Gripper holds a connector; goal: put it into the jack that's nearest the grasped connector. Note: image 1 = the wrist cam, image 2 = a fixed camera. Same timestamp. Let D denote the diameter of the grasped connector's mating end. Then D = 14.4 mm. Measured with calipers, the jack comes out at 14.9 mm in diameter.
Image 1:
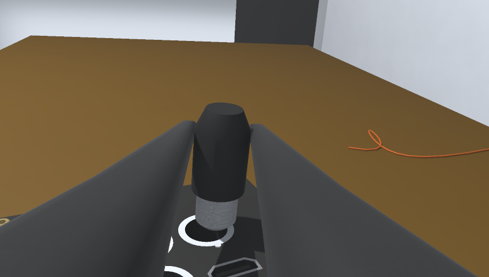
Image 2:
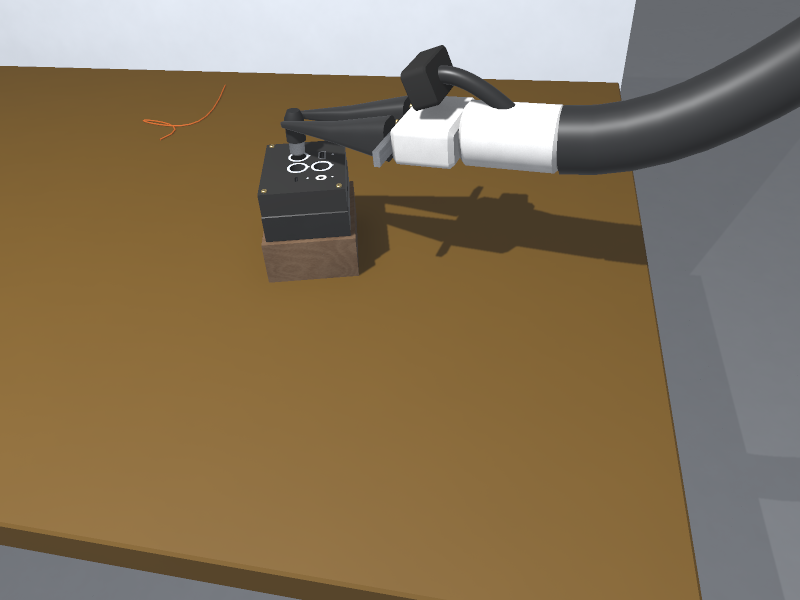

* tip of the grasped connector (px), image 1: [215, 222]
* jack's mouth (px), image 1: [206, 229]
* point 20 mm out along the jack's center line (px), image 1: [208, 178]
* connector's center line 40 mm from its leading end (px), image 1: [224, 116]
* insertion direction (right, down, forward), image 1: [-0.06, 0.93, 0.37]
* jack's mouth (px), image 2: [298, 156]
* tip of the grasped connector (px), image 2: [297, 153]
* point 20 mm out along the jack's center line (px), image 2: [295, 137]
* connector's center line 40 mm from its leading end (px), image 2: [293, 112]
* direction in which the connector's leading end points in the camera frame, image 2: [0.01, 0.79, 0.61]
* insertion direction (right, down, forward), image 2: [0.05, 0.78, 0.63]
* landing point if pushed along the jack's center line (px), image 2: [298, 155]
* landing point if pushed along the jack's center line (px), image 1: [215, 226]
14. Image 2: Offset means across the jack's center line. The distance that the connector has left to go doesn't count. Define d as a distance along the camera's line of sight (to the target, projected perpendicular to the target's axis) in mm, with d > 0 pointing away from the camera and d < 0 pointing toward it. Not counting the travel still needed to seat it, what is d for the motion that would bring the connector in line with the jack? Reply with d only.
-3.6
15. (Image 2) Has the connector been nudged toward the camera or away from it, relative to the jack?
Away from it
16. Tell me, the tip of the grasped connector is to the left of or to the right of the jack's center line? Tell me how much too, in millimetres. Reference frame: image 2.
left, 0.2 mm
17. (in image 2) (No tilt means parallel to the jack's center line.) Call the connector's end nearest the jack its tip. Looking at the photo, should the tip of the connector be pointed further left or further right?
It should be pointed further right.
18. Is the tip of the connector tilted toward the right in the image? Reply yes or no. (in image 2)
no
